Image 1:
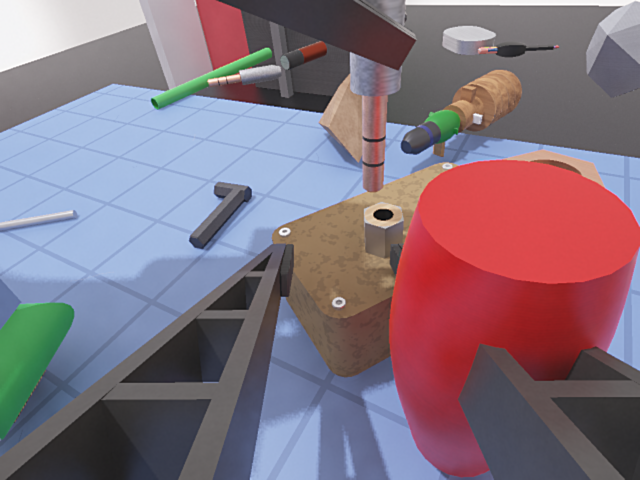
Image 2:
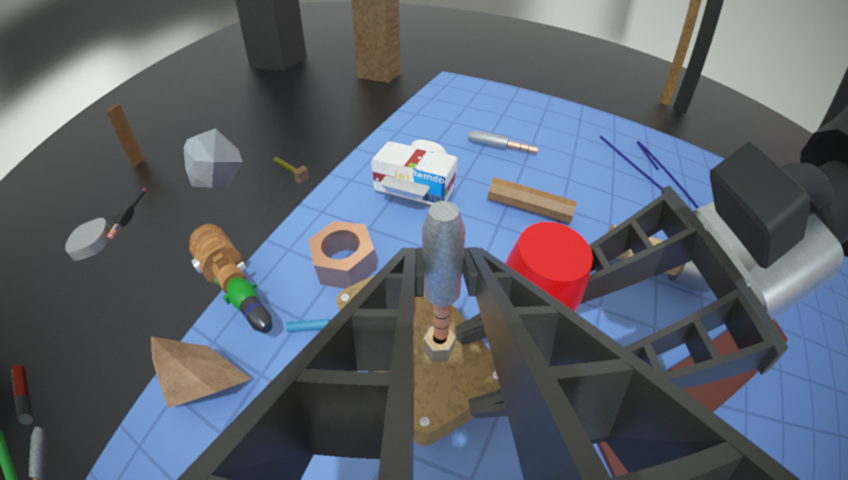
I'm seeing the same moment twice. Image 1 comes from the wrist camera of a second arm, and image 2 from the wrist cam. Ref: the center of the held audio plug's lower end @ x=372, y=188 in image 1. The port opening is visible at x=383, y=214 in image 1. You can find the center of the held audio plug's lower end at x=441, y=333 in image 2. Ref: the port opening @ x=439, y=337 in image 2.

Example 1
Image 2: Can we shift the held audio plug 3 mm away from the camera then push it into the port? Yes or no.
No. Tilt the held audio plug's back end 2 degrees right, pivoting on its tip. Then make that move, and guide it straight in.

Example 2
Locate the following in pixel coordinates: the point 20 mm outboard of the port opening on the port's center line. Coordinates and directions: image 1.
x=384, y=158

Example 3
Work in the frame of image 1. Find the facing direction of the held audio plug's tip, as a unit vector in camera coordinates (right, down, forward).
[0.06, 0.77, 0.63]

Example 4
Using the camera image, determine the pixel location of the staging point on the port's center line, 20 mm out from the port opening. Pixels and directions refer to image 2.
x=442, y=314

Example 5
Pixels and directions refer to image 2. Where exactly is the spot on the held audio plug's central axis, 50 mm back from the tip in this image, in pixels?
x=443, y=252

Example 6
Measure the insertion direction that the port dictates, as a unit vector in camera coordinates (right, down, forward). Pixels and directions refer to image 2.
[0.00, 0.67, 0.75]

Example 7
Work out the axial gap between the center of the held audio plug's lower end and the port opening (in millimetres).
10 mm

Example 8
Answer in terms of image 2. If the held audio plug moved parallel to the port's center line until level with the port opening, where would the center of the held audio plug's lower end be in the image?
x=440, y=344

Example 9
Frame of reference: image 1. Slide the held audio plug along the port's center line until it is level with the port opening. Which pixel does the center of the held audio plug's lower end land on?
x=373, y=214

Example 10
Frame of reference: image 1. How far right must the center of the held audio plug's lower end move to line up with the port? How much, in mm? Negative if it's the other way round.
3

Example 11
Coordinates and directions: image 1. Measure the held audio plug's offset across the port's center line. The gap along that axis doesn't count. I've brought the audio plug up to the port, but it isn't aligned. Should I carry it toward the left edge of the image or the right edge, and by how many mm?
The right edge, 3 mm
